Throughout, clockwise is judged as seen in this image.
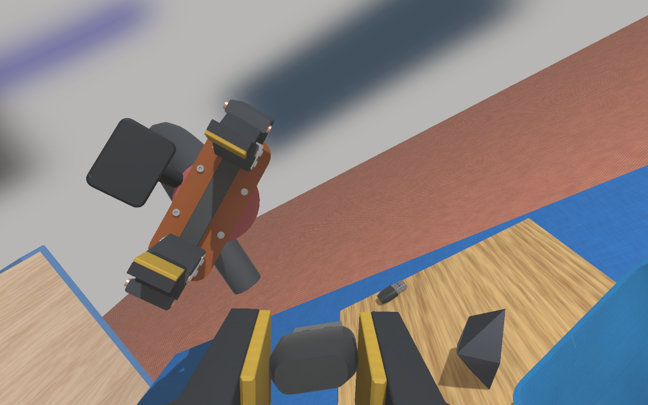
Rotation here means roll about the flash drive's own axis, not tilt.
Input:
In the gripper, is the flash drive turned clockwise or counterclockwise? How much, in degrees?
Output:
10° counterclockwise

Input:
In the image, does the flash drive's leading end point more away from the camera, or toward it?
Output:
Away
